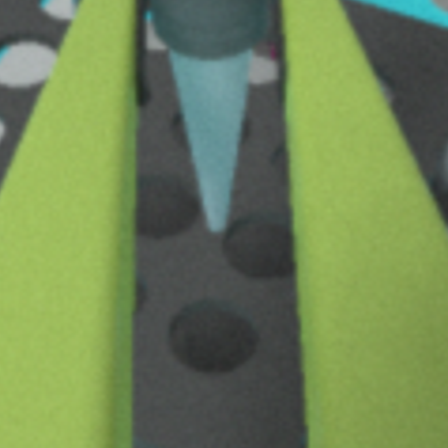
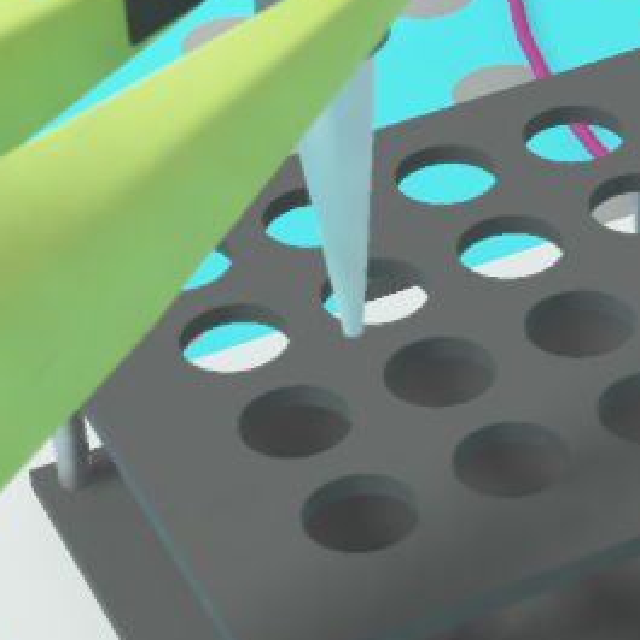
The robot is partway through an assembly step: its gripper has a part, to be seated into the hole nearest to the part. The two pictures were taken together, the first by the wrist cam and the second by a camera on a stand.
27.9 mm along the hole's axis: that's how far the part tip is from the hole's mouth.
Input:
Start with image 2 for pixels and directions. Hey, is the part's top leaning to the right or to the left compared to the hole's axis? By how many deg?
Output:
0°

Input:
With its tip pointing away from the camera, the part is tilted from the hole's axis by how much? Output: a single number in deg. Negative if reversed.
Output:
0
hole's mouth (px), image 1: (213, 335)
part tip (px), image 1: (217, 225)
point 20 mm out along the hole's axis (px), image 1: (210, 260)
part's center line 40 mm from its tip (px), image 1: (210, 21)
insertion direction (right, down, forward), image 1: [-0.03, 0.78, 0.63]
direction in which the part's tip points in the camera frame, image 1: [-0.03, 0.78, 0.63]
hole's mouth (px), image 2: (361, 512)
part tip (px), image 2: (353, 330)
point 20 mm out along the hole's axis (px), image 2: (348, 382)
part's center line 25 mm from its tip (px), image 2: (336, 151)
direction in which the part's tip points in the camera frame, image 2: [0.05, 0.84, 0.55]
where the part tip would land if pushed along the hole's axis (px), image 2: (371, 514)
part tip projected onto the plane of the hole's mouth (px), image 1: (221, 333)

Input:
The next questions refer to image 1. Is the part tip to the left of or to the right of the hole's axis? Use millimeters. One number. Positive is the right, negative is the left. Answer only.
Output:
1.2
